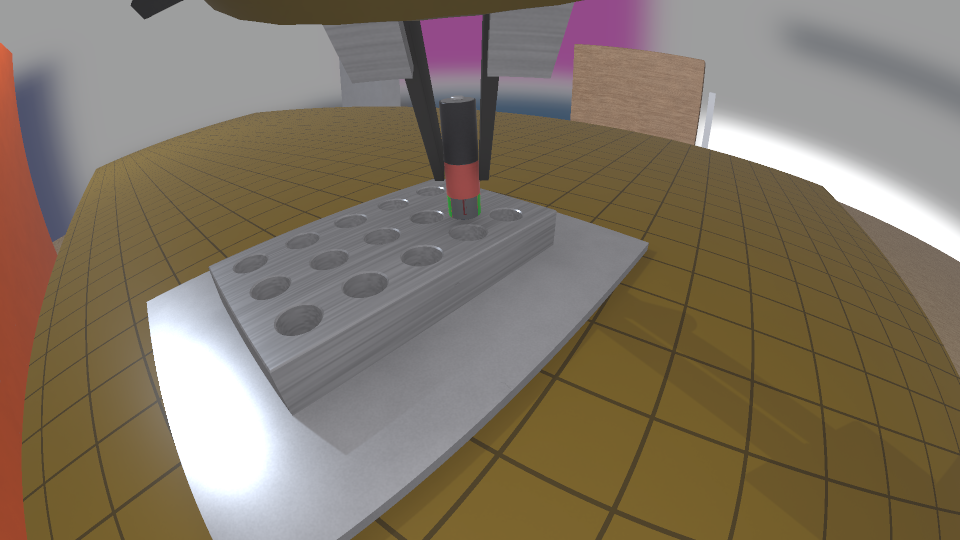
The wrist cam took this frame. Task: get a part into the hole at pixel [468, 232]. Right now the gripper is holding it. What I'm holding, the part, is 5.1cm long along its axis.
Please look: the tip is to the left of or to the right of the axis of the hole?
Left
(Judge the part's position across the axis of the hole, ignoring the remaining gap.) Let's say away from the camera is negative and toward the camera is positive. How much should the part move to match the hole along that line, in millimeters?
+11.1 mm
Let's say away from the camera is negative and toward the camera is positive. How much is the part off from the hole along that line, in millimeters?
-11.1 mm
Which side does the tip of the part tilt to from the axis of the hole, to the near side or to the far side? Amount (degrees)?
Far side, 5°
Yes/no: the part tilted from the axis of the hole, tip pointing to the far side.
Yes
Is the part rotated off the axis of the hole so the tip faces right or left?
Right
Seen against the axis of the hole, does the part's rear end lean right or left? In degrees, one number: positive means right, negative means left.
-3
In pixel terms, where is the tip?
[464, 212]
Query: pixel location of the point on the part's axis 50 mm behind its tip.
[457, 99]
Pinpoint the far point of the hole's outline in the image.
[468, 224]
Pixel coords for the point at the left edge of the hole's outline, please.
[449, 232]
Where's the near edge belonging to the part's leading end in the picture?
[465, 220]
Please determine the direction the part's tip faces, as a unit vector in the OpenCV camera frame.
[0.04, 0.81, 0.59]
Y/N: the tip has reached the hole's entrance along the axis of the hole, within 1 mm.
No
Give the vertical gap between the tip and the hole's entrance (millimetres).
4.2 mm
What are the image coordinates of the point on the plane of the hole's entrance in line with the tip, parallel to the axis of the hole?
[465, 221]
